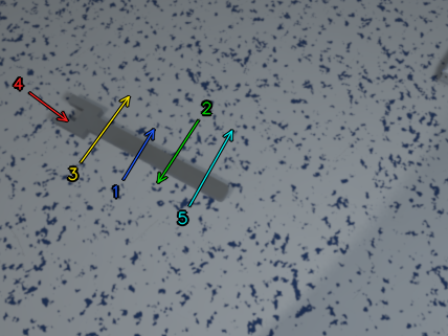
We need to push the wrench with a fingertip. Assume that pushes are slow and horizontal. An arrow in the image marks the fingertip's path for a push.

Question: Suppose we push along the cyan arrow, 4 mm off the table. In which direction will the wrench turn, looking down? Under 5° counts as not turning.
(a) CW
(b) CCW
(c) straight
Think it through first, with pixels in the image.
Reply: The push goes from [189, 205] to [231, 131].
In the image, it goes mostly up.
The center of mass is at [134, 146].
The push's line passes right of the center of mass.
Pushing up, right of the center of mass, turns it counterclockwise.
Answer: b
